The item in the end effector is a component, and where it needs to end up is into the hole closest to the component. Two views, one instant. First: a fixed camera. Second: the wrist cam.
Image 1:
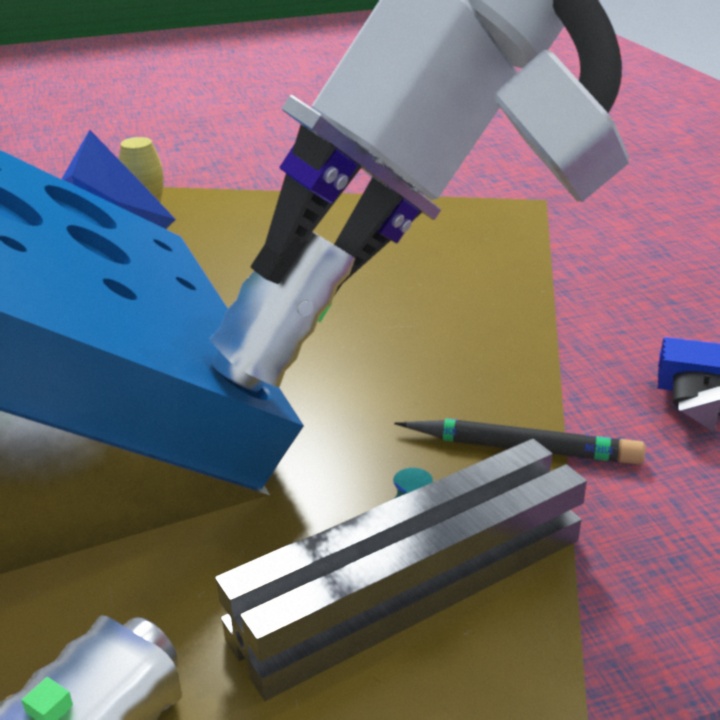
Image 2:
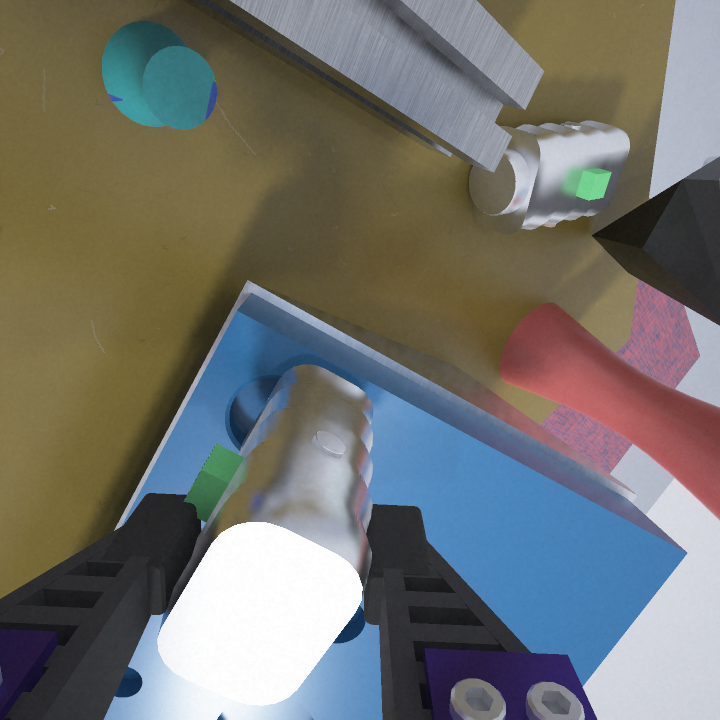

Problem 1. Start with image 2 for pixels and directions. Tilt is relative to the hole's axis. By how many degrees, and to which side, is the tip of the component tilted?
6° to the right

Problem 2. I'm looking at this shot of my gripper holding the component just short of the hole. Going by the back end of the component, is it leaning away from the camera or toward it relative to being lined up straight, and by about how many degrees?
Away from the camera, 6°

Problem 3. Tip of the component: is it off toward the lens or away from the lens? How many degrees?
Toward the lens, 6°

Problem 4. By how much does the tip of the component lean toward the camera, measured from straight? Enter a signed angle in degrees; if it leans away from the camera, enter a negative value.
6°

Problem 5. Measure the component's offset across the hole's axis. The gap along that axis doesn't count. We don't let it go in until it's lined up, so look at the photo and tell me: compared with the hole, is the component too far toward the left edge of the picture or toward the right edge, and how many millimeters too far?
Toward the right edge, 9 mm
